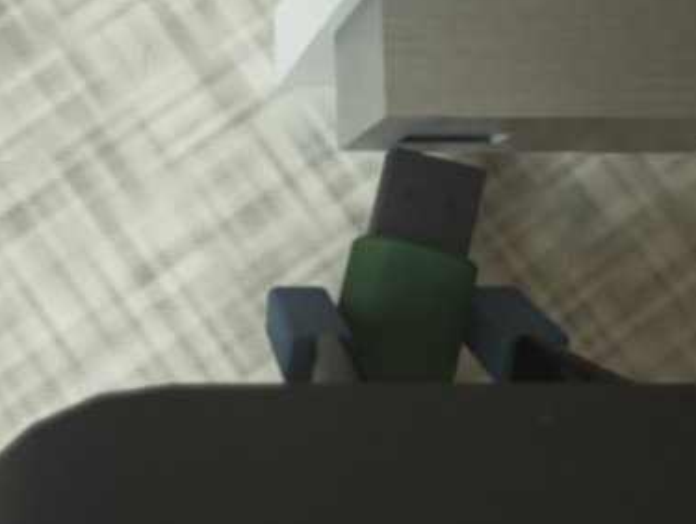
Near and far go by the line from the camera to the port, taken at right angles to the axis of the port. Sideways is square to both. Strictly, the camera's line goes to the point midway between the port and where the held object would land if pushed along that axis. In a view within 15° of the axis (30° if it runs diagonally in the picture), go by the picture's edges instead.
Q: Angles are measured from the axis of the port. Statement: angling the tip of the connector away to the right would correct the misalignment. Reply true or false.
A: false
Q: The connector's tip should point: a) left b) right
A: a
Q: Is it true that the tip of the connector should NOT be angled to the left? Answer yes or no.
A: no
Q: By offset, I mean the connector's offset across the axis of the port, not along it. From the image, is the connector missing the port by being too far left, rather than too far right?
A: Yes
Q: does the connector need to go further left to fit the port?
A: no
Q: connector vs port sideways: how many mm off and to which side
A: 2.1 mm, left
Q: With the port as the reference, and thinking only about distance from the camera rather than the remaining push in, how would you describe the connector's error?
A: Further from the camera than the target
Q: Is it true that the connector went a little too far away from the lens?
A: Yes
